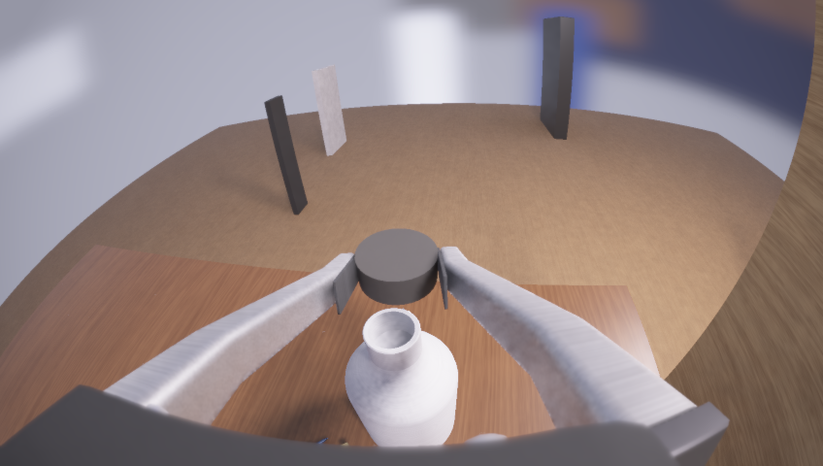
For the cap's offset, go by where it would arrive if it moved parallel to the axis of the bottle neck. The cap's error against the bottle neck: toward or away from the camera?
Toward
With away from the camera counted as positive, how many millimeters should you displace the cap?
3.0 mm
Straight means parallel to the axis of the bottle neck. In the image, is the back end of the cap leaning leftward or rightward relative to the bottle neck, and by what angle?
Rightward, 3°
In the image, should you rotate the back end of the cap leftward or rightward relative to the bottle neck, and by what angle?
Leftward, 3°
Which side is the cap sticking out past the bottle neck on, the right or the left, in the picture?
right
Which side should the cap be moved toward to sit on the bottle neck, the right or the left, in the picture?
left
